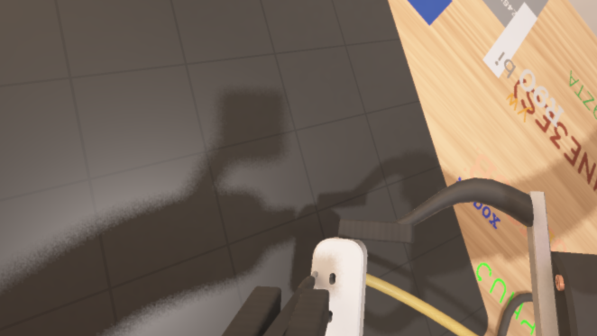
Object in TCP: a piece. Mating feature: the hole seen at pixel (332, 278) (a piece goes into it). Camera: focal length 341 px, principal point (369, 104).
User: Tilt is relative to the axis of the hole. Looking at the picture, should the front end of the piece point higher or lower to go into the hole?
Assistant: lower

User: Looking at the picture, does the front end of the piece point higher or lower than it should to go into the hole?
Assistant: higher

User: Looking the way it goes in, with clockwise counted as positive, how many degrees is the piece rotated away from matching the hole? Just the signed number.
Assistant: +24

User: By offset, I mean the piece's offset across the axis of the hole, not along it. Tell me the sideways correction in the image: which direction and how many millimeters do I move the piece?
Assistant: Right, 8 mm

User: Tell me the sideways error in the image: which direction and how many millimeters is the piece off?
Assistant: Left, 8 mm

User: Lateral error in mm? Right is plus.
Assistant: -8 mm

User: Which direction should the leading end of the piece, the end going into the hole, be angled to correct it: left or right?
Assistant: right

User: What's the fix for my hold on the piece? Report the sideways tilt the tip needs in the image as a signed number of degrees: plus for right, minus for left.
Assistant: 3°

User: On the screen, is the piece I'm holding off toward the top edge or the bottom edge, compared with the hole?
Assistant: top

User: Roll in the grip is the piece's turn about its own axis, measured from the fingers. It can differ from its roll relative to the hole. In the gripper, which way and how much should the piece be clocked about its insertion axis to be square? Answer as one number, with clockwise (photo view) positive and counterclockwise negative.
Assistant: -25°

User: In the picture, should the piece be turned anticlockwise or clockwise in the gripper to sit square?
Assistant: anticlockwise

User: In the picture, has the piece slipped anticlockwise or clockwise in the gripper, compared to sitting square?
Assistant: clockwise
